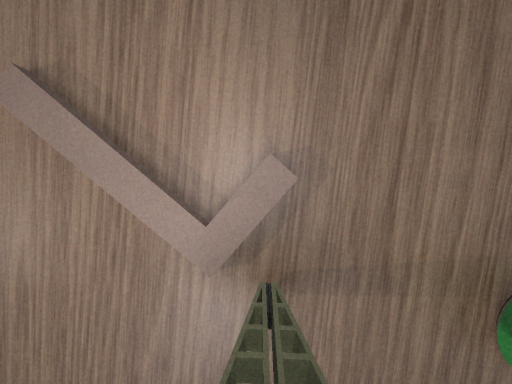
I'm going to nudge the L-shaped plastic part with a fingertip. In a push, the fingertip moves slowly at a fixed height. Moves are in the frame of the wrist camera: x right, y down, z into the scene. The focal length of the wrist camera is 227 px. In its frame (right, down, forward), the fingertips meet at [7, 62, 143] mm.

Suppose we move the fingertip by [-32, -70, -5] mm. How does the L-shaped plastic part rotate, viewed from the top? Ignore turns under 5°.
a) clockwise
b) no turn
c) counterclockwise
c

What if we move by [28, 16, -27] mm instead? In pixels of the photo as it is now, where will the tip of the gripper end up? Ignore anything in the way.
[325, 344]

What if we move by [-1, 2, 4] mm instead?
[266, 290]
